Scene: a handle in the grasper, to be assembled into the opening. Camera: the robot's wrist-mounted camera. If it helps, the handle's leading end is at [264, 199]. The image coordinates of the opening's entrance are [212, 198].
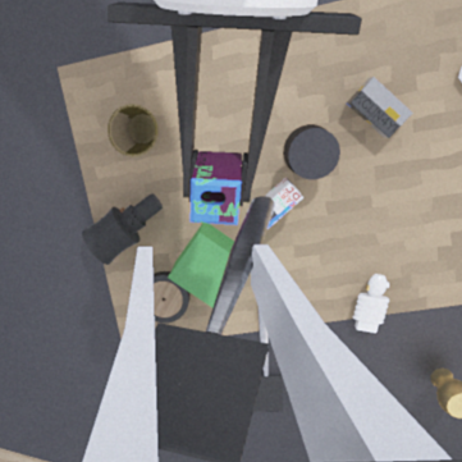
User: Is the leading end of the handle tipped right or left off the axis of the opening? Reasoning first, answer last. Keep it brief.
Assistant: Leading end at [264, 199]
50 mm back along its center line: [240, 262]
If it were straight, that would be at [269, 256]
The difference has a component of 28.3 px left
At about 3.18 px/mm, that's 28.3 / 3.18 = 8.9 mm
Its back end leans asin(8.9 / 50) = 10° that way, so its leading end points right
=> Right
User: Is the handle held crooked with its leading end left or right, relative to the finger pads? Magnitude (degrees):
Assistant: Right, 19 deg
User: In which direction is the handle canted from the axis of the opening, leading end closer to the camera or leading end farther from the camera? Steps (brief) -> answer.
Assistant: Leading end at [264, 199]
50 mm back along its center line: [240, 262]
If it were straight, that would be at [269, 256]
The difference has a component of 8.2 px farther from the camera
At about 2.81 px/mm, that's 8.2 / 2.81 = 2.9 mm
Its back end leans asin(2.9 / 50) = 3° that way, so its leading end points closer to the camera
=> Closer
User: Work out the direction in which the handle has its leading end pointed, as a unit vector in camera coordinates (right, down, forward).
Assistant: [0.30, -0.54, 0.79]
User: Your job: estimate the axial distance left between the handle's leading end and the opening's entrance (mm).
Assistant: 0.7 mm
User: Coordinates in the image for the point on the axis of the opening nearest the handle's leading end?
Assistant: [212, 198]
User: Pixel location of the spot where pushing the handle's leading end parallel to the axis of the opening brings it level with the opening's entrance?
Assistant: [264, 199]
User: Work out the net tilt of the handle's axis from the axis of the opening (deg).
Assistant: 11 deg
